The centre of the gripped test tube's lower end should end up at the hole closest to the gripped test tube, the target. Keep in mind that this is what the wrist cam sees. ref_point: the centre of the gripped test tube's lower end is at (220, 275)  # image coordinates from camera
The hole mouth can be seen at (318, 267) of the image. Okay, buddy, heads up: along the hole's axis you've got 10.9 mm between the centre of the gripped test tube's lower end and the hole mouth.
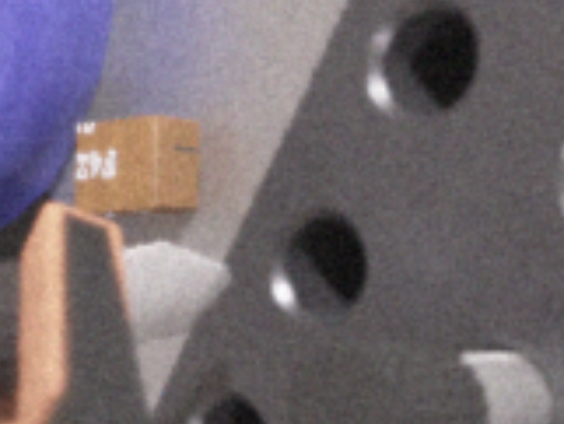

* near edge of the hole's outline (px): (360, 268)
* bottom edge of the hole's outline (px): (317, 318)
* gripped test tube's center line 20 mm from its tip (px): (98, 306)
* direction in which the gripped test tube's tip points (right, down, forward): [0.75, -0.12, 0.65]
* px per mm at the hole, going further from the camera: 6.9
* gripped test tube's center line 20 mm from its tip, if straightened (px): (89, 271)
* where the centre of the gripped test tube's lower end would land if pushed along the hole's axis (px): (283, 277)
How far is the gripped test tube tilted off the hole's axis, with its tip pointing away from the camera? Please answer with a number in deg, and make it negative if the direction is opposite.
4
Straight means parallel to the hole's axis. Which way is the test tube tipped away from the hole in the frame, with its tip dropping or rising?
rising
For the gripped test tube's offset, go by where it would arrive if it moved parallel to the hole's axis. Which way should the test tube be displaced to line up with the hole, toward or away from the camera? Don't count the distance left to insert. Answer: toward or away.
toward
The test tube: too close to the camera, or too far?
Too far
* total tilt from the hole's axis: 11 degrees
